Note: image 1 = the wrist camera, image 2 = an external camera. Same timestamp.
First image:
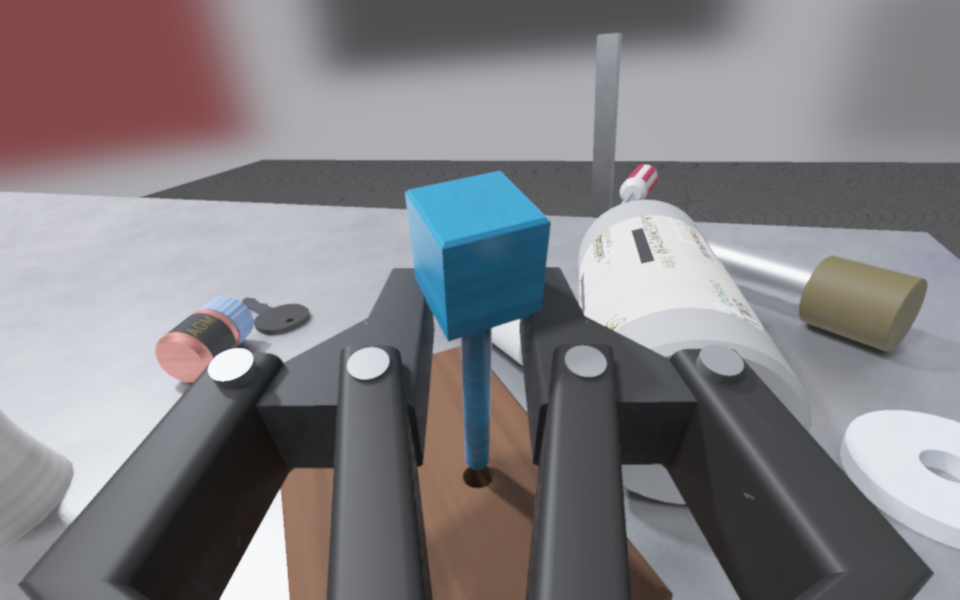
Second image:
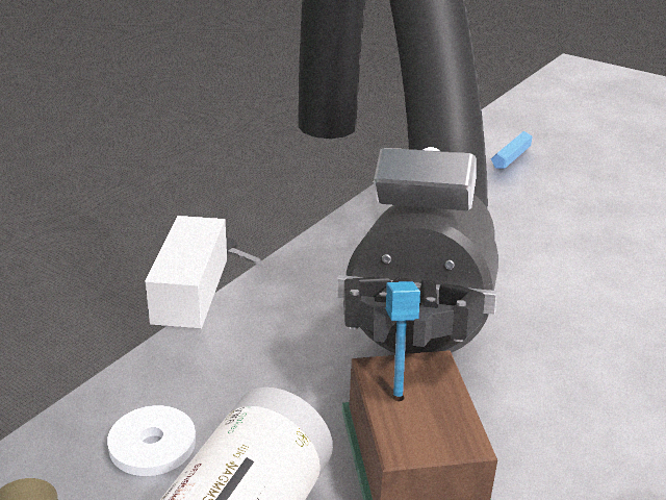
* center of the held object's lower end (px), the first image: [477, 458]
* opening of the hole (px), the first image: [478, 475]
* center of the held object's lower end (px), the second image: [398, 394]
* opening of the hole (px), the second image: [398, 397]
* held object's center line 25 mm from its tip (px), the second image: [400, 348]
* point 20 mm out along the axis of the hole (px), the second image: [401, 366]
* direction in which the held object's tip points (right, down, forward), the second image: [-0.02, 0.95, 0.30]
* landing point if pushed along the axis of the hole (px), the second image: [397, 398]
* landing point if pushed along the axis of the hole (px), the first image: [478, 469]
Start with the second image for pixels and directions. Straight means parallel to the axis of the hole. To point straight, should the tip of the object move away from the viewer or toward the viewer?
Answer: away
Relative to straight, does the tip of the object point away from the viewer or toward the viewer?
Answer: toward
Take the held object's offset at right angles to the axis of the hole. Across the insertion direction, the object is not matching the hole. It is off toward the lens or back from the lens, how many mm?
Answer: Toward the lens, 1.4 mm.
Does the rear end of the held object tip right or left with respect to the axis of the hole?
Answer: left
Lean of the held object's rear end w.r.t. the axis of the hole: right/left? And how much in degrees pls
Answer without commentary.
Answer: 2° left
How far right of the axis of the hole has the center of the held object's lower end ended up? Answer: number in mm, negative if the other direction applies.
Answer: -0.2
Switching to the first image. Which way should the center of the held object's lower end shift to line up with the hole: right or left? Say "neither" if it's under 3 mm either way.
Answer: neither
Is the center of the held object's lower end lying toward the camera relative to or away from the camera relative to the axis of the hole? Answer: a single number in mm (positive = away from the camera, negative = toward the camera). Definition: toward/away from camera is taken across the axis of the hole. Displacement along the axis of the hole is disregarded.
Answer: 1.4
